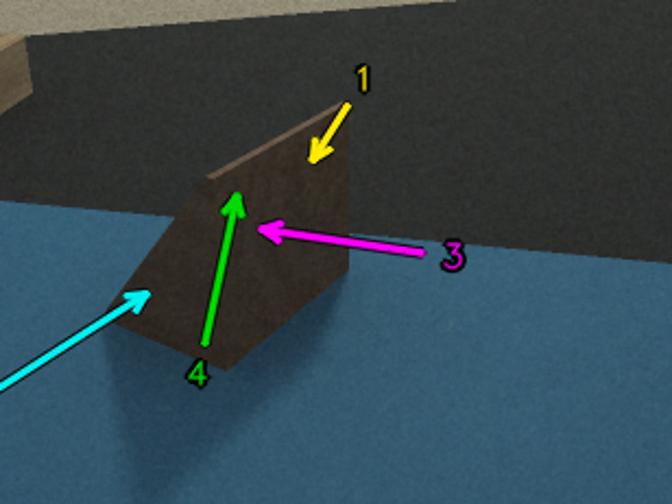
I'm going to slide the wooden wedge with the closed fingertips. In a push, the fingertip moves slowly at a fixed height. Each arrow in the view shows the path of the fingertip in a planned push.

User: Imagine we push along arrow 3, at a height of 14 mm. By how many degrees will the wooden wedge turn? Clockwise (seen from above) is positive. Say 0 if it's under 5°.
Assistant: -43
